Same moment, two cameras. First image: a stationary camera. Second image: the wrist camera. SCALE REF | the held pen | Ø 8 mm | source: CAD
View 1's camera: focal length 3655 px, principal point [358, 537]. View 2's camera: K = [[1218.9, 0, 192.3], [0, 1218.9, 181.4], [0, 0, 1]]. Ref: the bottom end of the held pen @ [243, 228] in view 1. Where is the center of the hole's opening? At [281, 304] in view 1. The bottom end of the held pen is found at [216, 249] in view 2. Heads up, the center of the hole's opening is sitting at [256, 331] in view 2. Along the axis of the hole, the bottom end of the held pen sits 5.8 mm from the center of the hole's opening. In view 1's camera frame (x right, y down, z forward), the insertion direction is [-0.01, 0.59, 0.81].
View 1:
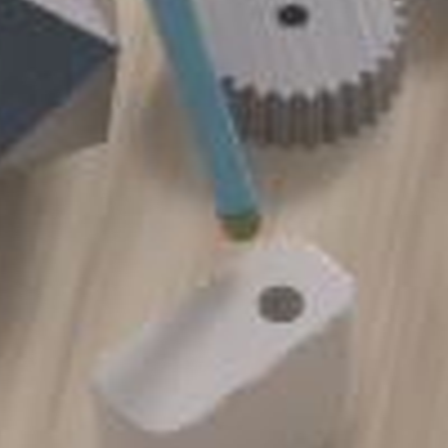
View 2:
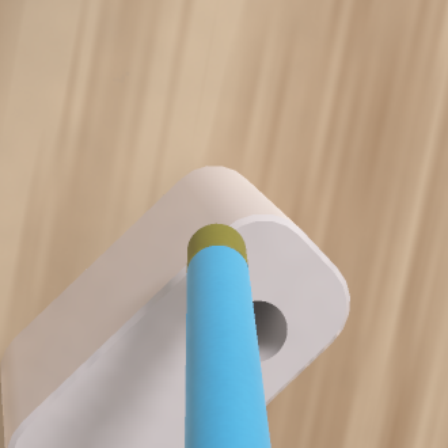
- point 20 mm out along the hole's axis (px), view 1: [280, 235]
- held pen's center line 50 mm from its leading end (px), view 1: [191, 65]
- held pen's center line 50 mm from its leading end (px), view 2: [226, 422]
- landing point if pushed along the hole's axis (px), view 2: [208, 238]
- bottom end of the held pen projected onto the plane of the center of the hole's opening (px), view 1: [244, 247]
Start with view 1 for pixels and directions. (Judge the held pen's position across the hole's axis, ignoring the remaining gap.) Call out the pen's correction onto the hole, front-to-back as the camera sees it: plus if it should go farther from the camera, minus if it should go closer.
-14 mm
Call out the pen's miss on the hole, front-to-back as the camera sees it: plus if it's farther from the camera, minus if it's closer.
+14 mm
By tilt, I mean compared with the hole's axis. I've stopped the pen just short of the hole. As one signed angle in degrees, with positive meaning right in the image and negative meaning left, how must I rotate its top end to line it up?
10°
